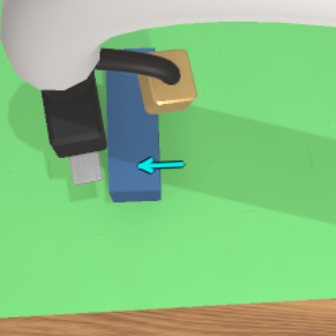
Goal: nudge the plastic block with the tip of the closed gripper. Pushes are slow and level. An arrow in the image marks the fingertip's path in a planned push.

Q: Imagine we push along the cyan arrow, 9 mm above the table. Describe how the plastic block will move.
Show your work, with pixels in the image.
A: The push goes from (182, 164) to (140, 166).
In the image, it goes mostly left.
The center of mass is at (133, 126). Projected to the push's height, it's at (134, 130).
The push's line passes below the center of mass.
Pushing left, below the center of mass, turns it clockwise.
Answer: It slides, and turns clockwise by about 20° (seen from above).
